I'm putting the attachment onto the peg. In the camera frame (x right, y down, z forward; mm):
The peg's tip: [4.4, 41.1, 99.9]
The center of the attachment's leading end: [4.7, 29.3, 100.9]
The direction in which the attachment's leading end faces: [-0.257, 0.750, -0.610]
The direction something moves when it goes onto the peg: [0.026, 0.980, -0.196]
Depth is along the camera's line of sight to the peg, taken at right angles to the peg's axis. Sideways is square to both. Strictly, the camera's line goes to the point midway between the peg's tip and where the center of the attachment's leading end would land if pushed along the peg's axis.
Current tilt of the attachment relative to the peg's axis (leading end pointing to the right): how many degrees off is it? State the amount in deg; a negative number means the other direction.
-15
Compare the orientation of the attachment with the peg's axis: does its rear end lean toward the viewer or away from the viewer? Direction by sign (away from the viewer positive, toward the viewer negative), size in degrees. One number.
29
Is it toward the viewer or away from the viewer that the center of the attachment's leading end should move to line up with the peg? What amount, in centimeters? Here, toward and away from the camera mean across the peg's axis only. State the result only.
away, 0.14 cm
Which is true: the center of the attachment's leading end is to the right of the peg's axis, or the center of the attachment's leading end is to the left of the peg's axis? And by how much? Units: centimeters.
right, 0.06 cm
